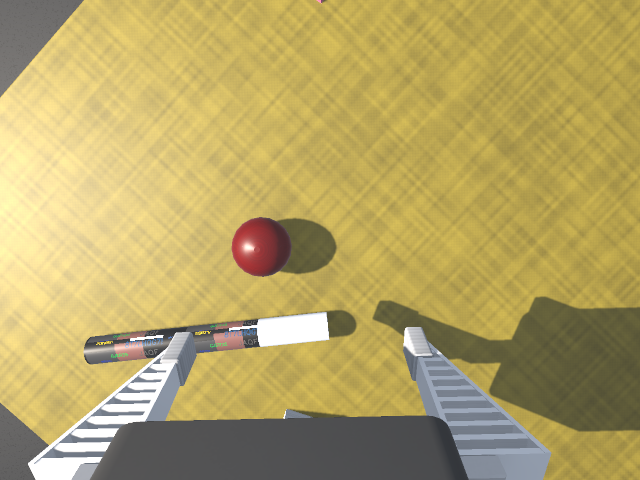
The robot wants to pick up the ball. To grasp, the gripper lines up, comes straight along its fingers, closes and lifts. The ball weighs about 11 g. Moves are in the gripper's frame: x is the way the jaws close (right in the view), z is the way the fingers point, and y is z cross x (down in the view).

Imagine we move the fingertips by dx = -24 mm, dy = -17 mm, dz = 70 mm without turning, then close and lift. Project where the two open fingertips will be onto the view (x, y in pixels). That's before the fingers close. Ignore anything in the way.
[184, 236] and [334, 232]

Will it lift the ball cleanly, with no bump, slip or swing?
Yes

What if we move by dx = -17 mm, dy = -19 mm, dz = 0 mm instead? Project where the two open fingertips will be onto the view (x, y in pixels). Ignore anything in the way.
[141, 304] and [360, 299]

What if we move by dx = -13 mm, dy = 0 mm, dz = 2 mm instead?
[163, 341] and [369, 337]

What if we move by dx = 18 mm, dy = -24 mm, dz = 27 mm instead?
[247, 258] and [437, 253]

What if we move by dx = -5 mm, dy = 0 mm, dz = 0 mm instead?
[183, 344] and [391, 339]

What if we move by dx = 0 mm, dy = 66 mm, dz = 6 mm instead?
[220, 446] and [392, 443]

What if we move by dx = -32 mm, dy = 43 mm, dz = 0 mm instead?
[138, 424] and [325, 420]
